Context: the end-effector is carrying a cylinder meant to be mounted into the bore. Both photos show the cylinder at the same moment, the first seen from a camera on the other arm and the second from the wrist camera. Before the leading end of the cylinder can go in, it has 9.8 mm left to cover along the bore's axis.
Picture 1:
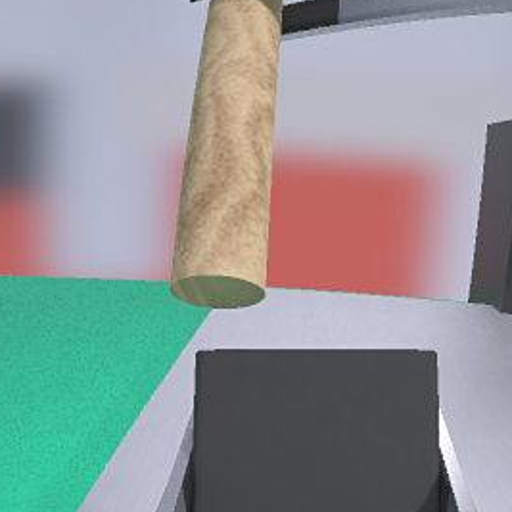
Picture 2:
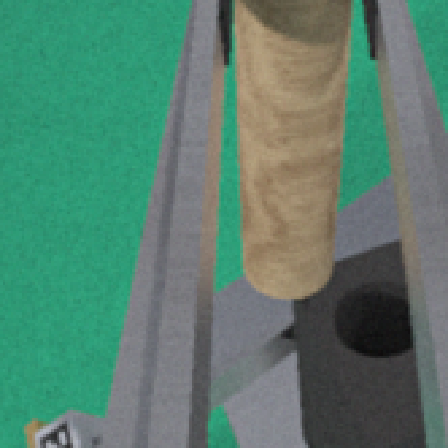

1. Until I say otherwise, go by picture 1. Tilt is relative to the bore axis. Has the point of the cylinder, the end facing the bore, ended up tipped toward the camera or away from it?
Toward the camera
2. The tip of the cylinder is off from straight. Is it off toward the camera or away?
toward
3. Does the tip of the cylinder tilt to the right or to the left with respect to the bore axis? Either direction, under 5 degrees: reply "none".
none
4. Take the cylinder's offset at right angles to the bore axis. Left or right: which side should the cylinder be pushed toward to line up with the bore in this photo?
right
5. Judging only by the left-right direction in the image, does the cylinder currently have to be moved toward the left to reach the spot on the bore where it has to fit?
No
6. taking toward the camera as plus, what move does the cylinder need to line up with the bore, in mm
-12.2 mm
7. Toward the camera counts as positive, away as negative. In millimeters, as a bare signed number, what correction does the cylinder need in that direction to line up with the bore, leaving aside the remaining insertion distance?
-12.2
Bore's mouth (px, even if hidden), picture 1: [293, 363]
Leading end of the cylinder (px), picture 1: [217, 293]
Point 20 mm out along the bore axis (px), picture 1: [294, 264]
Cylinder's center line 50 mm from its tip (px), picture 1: [237, 72]
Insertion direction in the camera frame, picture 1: [0.00, 0.98, -0.19]
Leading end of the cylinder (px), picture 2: [287, 263]
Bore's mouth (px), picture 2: [380, 318]
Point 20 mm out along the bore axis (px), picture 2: [384, 259]
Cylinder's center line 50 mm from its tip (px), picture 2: [292, 68]
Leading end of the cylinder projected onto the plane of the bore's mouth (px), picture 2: [290, 291]
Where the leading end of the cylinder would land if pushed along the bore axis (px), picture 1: [215, 347]
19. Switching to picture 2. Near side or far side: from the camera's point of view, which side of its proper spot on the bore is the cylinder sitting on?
Far side
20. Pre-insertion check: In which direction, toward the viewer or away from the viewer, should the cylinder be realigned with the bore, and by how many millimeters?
Toward the viewer, 7.0 mm
